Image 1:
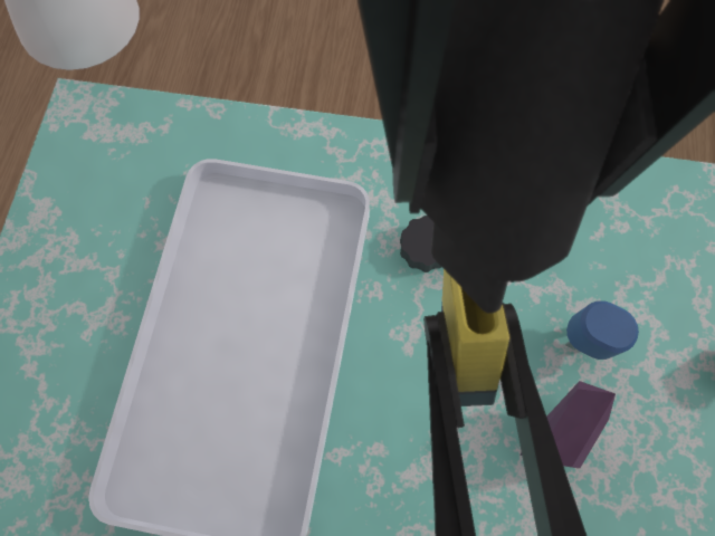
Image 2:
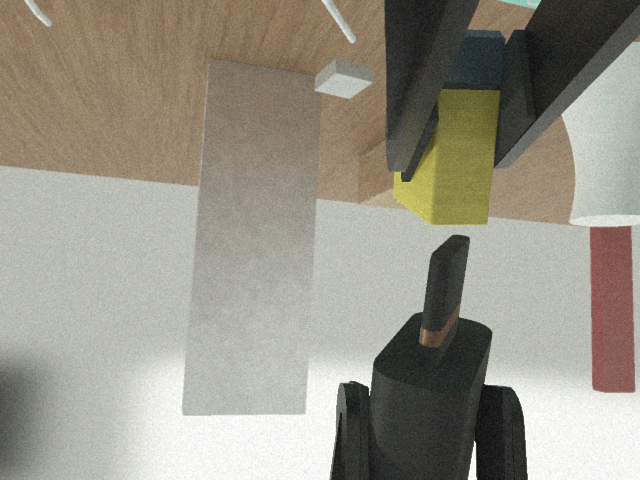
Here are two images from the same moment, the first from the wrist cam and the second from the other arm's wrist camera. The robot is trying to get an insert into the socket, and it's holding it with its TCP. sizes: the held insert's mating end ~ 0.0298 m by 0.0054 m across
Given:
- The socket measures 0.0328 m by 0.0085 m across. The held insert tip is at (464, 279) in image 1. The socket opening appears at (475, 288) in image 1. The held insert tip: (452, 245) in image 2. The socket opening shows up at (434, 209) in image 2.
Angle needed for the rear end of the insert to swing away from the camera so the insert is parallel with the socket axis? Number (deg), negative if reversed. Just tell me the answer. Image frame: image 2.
0
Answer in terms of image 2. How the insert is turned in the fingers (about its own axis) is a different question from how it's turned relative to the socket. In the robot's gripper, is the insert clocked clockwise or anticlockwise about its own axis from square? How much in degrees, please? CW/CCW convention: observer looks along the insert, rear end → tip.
anticlockwise, 31°
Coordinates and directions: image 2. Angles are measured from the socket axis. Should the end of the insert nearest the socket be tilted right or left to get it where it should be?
left
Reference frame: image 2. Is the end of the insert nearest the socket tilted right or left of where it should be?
right
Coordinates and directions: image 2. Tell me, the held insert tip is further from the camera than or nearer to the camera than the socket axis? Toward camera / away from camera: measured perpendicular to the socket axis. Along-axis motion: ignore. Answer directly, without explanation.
nearer
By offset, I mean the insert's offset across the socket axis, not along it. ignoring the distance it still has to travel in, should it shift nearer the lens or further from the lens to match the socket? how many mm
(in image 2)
further from the lens, 1.8 mm
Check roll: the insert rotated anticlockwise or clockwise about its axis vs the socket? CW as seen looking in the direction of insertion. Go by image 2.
anticlockwise
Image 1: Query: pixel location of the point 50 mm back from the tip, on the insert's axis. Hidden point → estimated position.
(488, 143)
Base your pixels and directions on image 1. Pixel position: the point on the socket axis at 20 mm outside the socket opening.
(480, 245)
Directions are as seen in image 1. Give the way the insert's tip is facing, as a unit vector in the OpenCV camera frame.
[0.02, 0.65, 0.76]
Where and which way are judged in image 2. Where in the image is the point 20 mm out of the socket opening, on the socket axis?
(429, 279)
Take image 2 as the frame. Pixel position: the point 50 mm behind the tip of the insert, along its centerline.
(429, 408)
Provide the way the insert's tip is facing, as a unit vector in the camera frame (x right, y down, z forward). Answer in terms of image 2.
[0.07, -0.96, -0.26]
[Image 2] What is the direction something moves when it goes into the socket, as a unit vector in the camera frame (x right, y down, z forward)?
[0.02, -0.97, -0.25]
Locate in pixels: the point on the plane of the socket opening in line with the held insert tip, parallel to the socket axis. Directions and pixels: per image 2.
(454, 212)
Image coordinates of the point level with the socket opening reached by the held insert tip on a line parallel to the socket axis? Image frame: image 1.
(462, 297)
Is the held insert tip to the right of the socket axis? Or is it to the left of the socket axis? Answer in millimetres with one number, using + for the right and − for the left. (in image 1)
-3.6
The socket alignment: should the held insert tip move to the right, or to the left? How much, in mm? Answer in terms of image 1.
right, 3.6 mm
